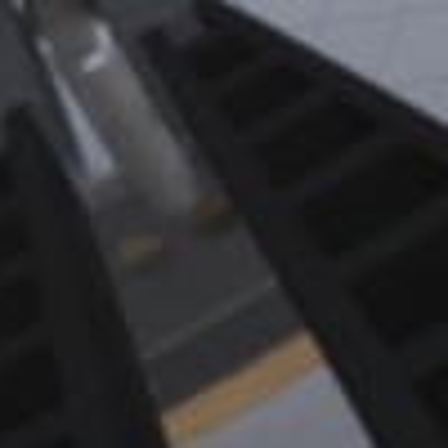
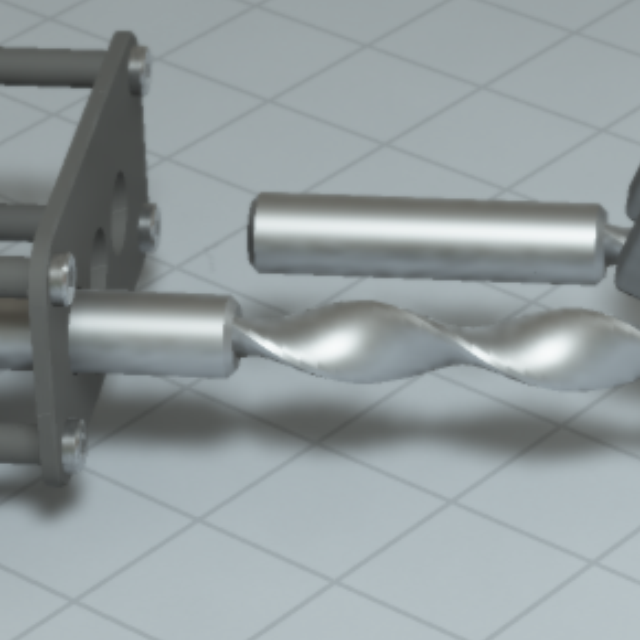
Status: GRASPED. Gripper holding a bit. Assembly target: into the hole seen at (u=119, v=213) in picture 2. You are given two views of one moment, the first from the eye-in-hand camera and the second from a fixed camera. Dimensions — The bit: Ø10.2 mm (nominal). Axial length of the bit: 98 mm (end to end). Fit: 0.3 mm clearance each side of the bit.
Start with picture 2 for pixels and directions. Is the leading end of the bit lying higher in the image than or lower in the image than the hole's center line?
Lower
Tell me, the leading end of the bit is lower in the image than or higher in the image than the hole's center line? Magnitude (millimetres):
1.7 mm lower
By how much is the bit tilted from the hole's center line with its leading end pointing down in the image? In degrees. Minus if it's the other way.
0
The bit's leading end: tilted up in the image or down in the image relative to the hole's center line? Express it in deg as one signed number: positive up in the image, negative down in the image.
0
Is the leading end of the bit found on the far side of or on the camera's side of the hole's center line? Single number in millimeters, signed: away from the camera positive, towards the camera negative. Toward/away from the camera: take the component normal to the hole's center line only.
-10.5
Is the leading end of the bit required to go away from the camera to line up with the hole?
Yes
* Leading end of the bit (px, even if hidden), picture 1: (170,193)
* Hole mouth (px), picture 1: (144,255)
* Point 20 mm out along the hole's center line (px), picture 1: (109,204)
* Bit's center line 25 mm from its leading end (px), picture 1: (123,115)
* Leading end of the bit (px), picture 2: (252,232)
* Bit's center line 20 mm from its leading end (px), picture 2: (411,237)
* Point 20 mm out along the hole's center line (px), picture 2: (274,219)
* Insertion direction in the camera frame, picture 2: [-1.00, -0.03, 0.09]
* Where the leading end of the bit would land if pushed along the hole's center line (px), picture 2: (103,226)
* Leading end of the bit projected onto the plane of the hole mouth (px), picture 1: (198,242)
